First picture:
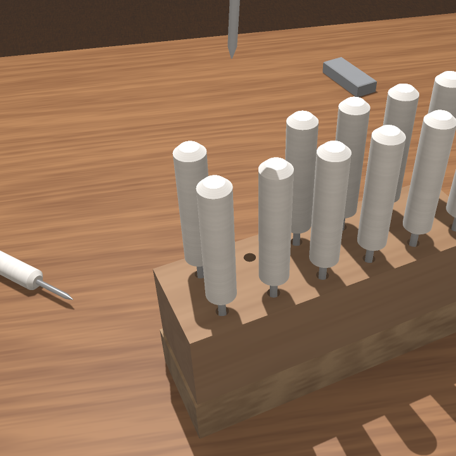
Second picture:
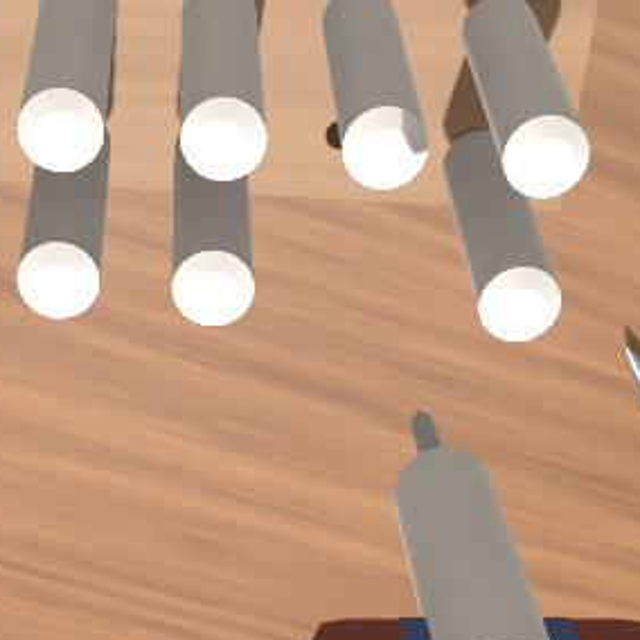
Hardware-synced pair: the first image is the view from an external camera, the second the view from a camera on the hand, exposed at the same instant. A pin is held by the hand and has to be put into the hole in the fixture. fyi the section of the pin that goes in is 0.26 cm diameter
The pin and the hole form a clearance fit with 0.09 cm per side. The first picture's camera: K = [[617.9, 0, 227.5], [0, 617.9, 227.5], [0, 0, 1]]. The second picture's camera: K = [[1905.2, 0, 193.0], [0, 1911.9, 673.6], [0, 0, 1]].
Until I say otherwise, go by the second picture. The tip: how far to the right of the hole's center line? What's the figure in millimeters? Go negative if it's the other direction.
3.6

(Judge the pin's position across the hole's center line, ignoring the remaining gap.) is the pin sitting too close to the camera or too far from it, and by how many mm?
too far from the camera, 2.0 mm

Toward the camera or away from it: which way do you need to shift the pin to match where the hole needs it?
Toward

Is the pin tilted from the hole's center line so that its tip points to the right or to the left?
left

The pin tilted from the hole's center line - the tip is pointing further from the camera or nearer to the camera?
further

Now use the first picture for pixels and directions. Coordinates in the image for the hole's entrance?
(249, 257)

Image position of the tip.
(231, 58)

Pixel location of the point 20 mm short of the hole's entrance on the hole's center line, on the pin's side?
(249, 215)

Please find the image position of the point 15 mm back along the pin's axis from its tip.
(234, 9)

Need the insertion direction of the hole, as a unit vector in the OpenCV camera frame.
[0.04, 0.75, 0.66]

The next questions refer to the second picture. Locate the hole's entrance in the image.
(340, 134)

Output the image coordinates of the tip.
(418, 411)

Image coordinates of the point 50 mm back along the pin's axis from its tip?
(476, 605)

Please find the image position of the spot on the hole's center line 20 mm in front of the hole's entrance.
(349, 191)

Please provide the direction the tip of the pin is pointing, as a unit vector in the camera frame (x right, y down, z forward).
[0.00, -0.47, 0.88]

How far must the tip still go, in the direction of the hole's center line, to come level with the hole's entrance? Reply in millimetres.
78.1 mm

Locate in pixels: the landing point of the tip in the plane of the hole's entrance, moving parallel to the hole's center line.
(367, 142)

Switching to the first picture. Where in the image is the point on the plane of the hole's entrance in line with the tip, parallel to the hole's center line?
(238, 259)

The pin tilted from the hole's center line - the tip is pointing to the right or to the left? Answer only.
left

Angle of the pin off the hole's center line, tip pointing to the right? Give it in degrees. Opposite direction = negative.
-4

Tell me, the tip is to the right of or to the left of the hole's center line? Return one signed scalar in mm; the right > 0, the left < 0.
-4.1

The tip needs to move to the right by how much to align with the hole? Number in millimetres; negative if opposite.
4.1
